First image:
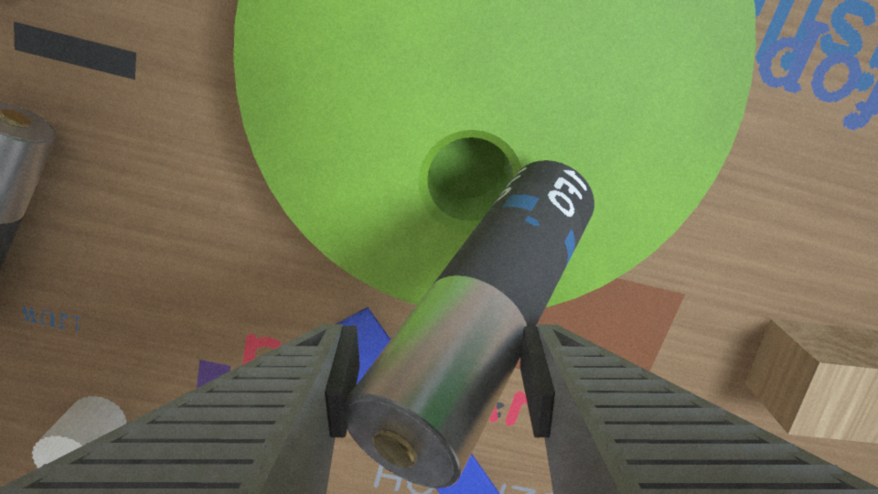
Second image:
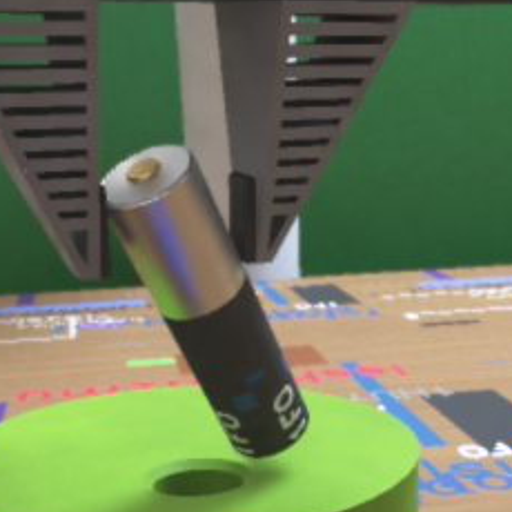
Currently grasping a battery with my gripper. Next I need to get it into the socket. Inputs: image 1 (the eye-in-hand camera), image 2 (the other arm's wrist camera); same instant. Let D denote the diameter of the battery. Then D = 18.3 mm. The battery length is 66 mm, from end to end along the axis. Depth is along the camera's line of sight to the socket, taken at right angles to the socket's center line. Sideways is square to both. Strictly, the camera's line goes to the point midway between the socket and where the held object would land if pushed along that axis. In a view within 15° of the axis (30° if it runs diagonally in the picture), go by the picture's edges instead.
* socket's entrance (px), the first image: [470, 182]
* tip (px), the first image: [552, 198]
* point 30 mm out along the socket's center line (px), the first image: [479, 227]
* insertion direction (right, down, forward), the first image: [0.00, -0.37, 0.93]
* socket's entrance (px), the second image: [197, 476]
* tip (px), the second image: [269, 427]
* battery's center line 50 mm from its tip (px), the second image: [179, 243]
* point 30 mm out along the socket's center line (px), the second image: [189, 338]
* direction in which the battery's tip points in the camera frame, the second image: [0.33, 0.65, 0.69]
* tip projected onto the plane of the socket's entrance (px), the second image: [271, 464]
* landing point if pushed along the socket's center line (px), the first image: [544, 187]
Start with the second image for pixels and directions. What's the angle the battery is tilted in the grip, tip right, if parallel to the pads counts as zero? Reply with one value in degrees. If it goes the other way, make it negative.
27.0
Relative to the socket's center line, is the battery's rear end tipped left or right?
left
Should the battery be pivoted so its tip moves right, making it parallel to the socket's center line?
no
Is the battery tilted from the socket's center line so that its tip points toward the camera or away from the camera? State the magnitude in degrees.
away, 26.1°
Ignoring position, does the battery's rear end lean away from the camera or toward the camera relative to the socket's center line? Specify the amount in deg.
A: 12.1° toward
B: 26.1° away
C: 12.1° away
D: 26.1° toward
D
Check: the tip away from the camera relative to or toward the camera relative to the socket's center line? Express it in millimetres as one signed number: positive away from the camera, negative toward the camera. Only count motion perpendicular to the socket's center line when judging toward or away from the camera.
5.2
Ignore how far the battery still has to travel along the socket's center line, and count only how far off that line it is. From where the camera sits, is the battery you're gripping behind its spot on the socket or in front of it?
Behind
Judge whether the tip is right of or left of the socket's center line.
right
